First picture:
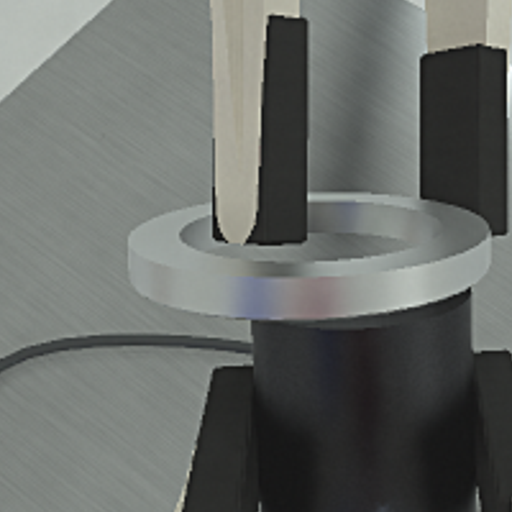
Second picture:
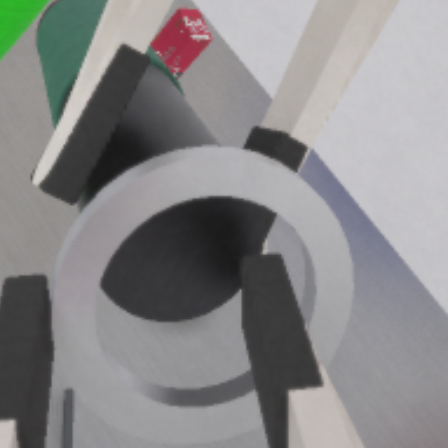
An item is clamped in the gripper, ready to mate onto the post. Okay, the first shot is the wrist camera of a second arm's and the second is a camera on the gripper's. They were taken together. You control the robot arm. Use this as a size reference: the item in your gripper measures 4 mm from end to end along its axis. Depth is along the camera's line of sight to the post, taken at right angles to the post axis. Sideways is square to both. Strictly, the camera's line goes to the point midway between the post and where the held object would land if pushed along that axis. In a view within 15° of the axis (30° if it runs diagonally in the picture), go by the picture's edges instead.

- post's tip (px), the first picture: (361, 292)
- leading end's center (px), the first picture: (314, 263)
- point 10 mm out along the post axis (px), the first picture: (358, 209)
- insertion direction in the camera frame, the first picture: [0.03, 0.99, 0.11]
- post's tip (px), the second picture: (179, 239)
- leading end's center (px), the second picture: (201, 288)
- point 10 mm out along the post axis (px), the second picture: (195, 273)
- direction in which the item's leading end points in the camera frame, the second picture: [-0.23, -0.17, 0.96]
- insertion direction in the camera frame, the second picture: [-0.24, -0.20, 0.95]
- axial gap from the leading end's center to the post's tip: 2.8 mm
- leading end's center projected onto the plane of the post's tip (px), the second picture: (197, 278)
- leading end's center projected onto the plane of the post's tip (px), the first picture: (315, 285)
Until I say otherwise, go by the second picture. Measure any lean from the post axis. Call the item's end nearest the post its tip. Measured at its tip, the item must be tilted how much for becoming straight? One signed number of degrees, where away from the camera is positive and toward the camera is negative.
-2°
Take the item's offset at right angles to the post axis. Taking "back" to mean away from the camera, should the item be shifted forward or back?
forward
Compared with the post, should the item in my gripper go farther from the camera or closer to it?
It should go closer to the camera.
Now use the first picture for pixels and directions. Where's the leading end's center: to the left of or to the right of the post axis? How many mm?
left, 5.5 mm
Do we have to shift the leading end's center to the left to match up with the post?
no
